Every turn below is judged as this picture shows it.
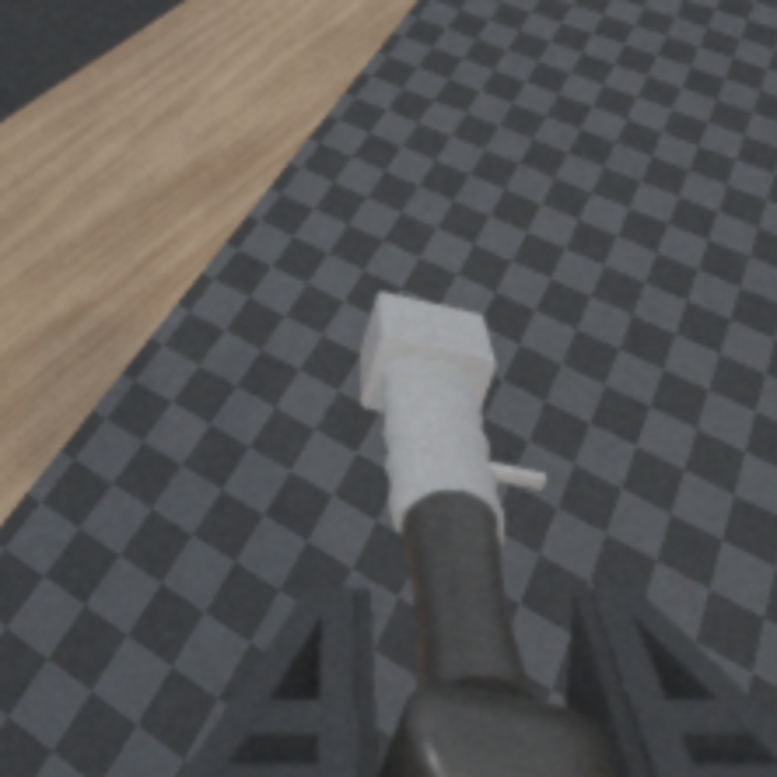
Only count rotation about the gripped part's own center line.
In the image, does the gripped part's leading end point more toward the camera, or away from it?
Away
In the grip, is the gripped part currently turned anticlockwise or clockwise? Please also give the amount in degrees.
14 degrees clockwise
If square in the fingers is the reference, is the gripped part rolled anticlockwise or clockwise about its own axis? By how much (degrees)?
14 degrees clockwise
